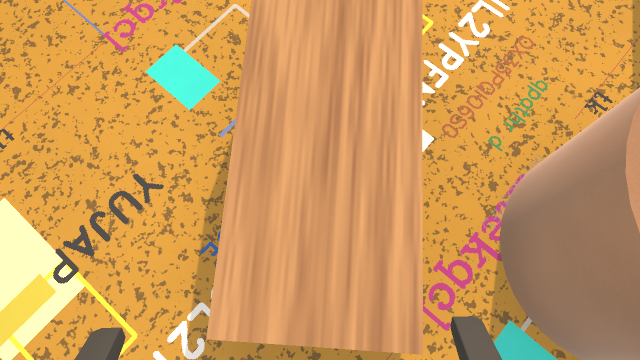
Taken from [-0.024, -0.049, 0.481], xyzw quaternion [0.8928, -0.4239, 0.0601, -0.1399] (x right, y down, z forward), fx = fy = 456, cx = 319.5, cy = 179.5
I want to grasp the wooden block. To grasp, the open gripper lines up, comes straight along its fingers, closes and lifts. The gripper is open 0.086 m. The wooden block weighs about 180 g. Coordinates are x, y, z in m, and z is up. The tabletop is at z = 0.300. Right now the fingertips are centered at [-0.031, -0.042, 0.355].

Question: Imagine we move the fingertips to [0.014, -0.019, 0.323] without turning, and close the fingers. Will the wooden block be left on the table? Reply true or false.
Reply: false

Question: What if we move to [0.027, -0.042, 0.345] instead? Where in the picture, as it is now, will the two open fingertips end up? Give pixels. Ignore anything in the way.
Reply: [273, 181] and [547, 172]

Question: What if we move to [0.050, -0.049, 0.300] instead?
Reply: [333, 182] and [539, 175]

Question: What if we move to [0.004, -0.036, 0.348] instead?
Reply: [206, 221] and [493, 211]
